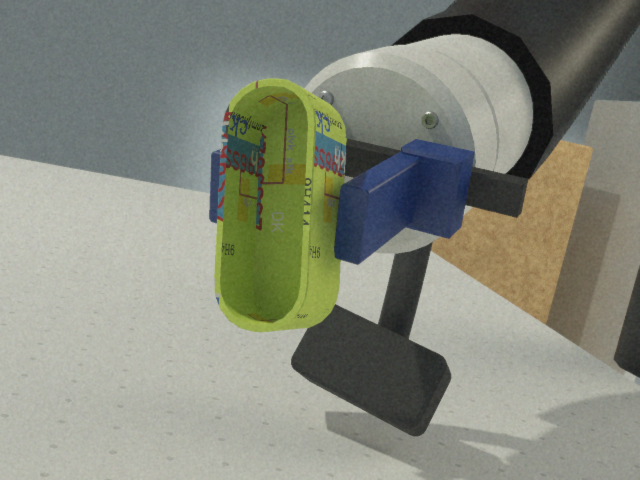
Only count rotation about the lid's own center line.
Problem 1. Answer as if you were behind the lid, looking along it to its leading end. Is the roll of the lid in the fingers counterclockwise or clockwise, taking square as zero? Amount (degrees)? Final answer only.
Clockwise, 13°
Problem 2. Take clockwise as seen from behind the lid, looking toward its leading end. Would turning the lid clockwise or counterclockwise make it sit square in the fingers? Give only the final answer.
Counterclockwise
